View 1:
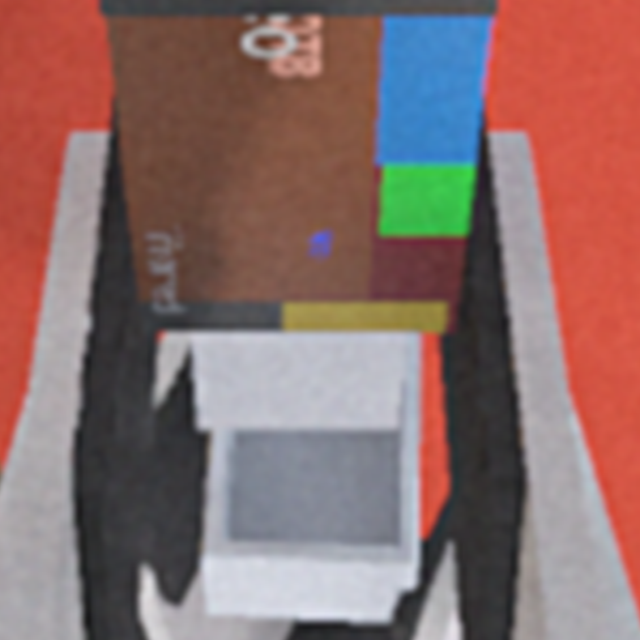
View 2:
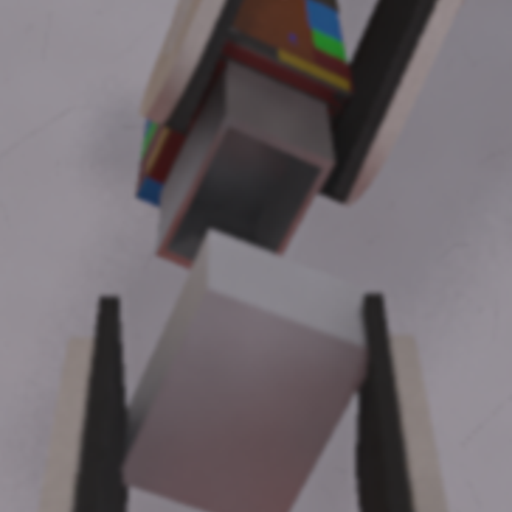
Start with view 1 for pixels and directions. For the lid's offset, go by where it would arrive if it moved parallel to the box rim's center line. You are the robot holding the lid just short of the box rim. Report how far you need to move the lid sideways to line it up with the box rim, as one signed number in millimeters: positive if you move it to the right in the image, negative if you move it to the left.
-1 mm
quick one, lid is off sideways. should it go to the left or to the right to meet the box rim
to the left
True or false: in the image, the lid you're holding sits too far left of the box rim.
False
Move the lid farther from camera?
No
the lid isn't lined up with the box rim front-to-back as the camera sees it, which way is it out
back, away from the camera
